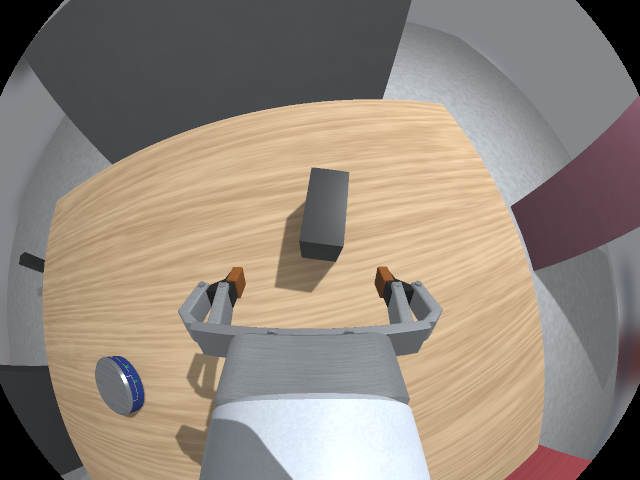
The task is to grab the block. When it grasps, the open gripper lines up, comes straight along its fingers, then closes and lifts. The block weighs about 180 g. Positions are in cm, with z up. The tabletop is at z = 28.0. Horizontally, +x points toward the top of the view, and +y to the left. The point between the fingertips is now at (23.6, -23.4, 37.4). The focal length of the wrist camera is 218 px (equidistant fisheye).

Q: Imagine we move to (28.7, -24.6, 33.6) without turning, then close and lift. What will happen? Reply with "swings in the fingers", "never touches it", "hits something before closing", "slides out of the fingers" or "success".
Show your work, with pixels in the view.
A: Open fingertips: (273, 229) and (372, 229)
Their height above the table: 5.6 cm
Way in: clear.
The fingers overlap it by 1.3 cm from their tips.
Width at the pads: 4.2 cm
Once gripped, the pads press on it about 5° from head-on.
Weight: about 180 g
Center of mass: (324, 216)
The pads can hold that.
Answer: success

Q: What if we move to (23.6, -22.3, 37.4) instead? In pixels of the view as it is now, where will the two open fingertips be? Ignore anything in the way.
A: (230, 275) and (361, 275)

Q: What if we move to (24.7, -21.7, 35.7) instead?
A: (232, 264) and (348, 265)

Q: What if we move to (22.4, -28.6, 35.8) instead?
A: (317, 296) and (428, 290)

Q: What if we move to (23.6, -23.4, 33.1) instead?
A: (258, 283) and (362, 283)
